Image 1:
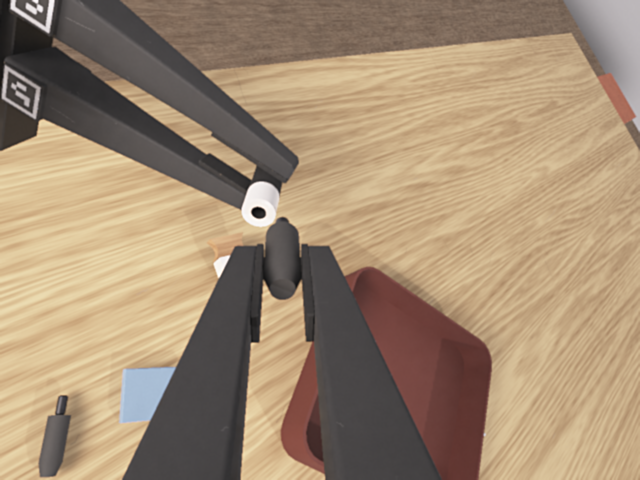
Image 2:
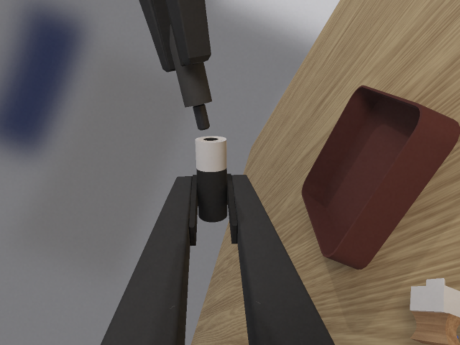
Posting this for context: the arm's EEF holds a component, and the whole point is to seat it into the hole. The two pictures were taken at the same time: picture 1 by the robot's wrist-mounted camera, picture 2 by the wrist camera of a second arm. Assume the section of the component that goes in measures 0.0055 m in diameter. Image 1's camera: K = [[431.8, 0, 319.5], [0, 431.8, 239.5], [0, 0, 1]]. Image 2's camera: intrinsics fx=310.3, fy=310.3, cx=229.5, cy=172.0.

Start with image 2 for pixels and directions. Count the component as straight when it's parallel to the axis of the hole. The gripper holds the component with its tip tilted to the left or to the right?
The tip is tilted to the right.
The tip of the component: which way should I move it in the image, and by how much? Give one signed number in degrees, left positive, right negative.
11°
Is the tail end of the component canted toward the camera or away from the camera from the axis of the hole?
away
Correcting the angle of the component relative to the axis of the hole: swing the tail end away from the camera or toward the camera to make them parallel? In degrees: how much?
toward, 2 degrees
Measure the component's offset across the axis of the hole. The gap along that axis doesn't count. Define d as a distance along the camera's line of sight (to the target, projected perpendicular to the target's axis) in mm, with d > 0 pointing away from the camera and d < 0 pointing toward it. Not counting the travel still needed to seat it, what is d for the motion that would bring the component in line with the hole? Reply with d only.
-9.2
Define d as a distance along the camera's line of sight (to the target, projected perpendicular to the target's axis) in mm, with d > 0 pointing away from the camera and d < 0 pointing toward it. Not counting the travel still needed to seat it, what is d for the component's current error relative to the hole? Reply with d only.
9.2
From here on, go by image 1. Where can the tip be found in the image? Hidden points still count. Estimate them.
(282, 222)
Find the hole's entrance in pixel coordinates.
(258, 212)
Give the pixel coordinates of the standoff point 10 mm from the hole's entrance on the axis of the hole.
(254, 228)
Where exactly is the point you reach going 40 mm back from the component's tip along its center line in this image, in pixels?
(282, 283)
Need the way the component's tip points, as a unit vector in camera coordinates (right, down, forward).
[-0.08, -0.50, 0.86]
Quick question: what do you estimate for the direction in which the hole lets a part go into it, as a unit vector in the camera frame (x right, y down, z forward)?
[0.05, -0.62, 0.78]
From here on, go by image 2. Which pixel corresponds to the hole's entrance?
(210, 139)
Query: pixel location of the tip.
(204, 129)
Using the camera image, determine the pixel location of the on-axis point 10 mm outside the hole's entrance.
(210, 114)
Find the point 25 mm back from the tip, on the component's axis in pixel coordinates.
(190, 70)
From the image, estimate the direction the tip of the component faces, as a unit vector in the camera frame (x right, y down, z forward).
[0.20, 0.94, 0.29]
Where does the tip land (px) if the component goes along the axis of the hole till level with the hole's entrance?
(204, 135)
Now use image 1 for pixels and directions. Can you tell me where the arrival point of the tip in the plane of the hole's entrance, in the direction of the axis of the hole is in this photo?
(283, 218)
